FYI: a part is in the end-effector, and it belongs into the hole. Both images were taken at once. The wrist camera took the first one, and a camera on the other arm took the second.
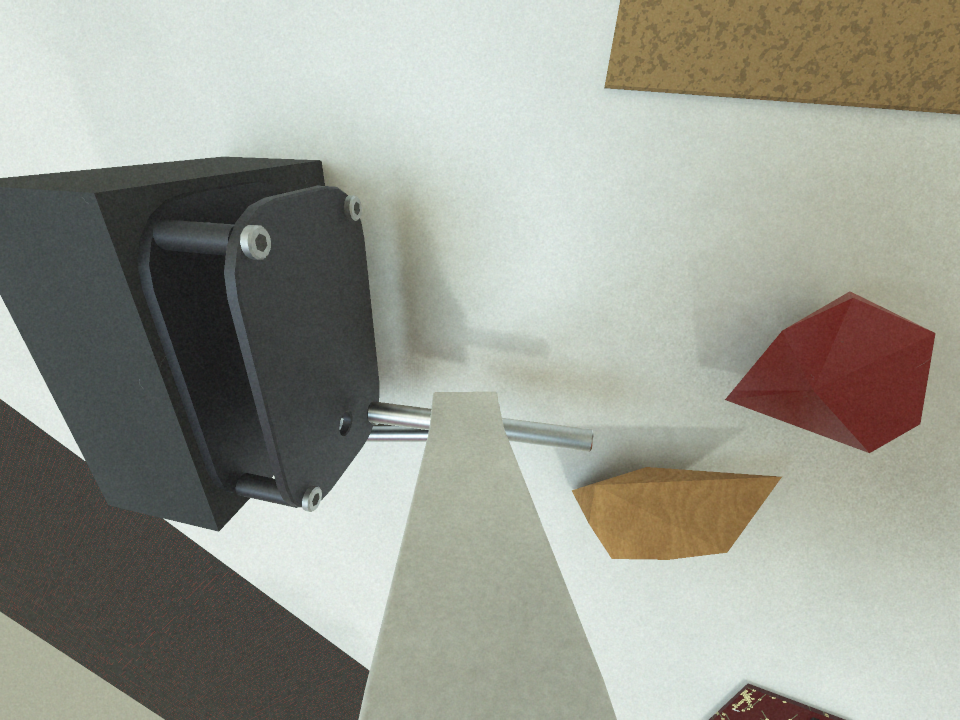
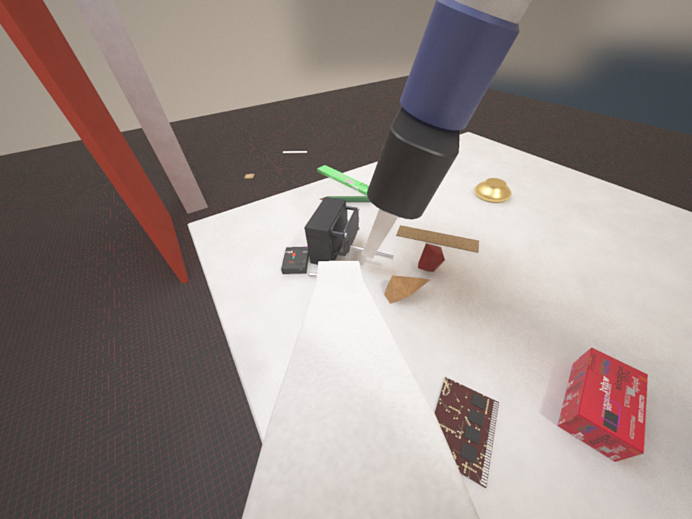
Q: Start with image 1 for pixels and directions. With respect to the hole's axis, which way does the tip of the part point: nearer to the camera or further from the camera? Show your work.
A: If it were straight, the part would be seen about 66° from end-on
It's seen about 69° from end-on
Its rear end leans 69 - 66 = 3° further from the camera, so its tip points nearer to the camera
Final answer: nearer

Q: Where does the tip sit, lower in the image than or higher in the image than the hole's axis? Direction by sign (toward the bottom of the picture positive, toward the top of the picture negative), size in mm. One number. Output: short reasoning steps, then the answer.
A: Tip at (370,411), hole at (346,423)
Gap along the axis ≈ 3.5 mm
Pushed straight in, it lands at (358,409)
Its miss has a component of 15.5 px toward the top of the picture
Scale that way ≈ 4.05 px/mm
Offset = 15.5 / 4.05 = 3.8 mm
Final answer: -3.8

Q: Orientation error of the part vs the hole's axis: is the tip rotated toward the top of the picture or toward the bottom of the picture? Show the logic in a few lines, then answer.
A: Tip at (370,411)
50 mm back along its center line: (568,437)
If it were straight, that would be at (568,443)
The difference has a component of 6.5 px toward the top of the picture
At about 4.29 px/mm, that's 6.5 / 4.29 = 1.5 mm
Its rear end leans asin(1.5 / 50) = 2° that way, so its tip points toward the bottom of the picture
Final answer: down

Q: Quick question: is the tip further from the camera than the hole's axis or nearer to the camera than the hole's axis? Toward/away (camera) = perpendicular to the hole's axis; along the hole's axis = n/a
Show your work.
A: Image 1: tip at (370,411), hole at (346,423)
Image 2: tip at (350,247), hole at (347,242)
Let g be the gap along the axis, d the offset away from image 1's camera, and s the offset downward in image 1
s ≈ -3.8 mm
In image 1 it looks 5.3 mm out along the axis: 0.89 g + 0.45 d + 0.01 s = 5.3
In image 2 it looks 4.6 mm across the axis (down is positive): 1.0 d + 0.06 s = 4.6
Solving: g = 3.6 mm, d = 4.8 mm
Final answer: further

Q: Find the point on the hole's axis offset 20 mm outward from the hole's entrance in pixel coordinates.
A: (423,436)

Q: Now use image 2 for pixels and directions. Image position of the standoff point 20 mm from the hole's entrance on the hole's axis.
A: (362,245)

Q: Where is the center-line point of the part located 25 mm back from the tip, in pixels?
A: (369,251)

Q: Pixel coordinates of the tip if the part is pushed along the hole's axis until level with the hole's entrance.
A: (347,246)
